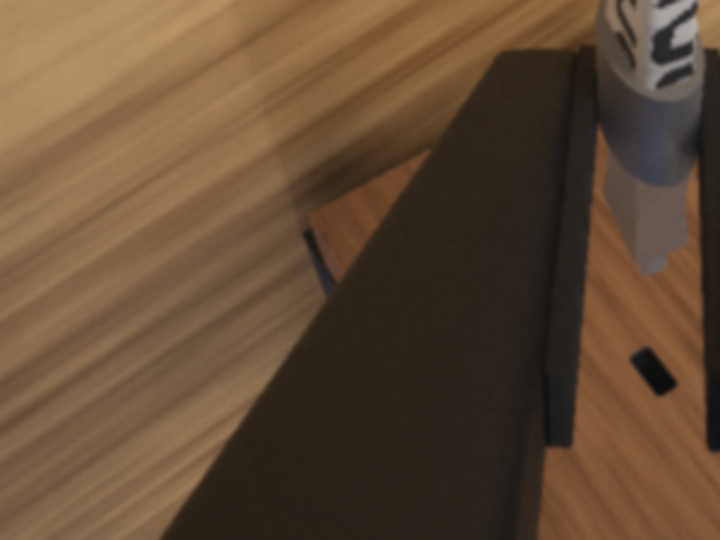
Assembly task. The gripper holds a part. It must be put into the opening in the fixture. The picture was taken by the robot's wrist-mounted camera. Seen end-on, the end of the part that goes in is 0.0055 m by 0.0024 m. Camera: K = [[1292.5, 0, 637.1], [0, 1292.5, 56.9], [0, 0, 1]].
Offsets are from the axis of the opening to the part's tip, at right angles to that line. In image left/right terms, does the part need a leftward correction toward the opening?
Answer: No

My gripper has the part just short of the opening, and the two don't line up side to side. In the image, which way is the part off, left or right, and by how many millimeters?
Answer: Left, 1 mm

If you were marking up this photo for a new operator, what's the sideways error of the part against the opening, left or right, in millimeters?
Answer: Left, 1 mm

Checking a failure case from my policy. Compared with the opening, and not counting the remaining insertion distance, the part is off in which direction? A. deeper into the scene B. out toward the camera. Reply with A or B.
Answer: B

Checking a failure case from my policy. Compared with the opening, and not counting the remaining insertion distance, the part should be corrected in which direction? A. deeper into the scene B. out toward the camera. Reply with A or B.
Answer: A

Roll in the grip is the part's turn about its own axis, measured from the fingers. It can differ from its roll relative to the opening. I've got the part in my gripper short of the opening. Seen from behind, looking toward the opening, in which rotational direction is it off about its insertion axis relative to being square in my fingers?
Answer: Counter-clockwise

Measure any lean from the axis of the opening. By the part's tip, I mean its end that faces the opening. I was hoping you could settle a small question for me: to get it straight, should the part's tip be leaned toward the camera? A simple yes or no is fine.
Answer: Yes

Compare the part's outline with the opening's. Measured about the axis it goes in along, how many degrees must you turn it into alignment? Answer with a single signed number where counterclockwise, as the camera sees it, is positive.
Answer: +13 degrees
